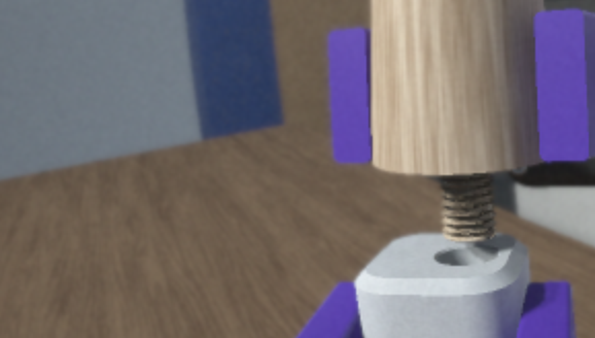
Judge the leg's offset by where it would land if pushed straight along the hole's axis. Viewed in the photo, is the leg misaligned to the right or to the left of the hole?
Right
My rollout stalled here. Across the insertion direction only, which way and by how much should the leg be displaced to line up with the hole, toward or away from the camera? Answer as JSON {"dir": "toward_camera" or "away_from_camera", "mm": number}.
{"dir": "toward_camera", "mm": 2}
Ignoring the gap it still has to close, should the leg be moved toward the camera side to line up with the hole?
Yes
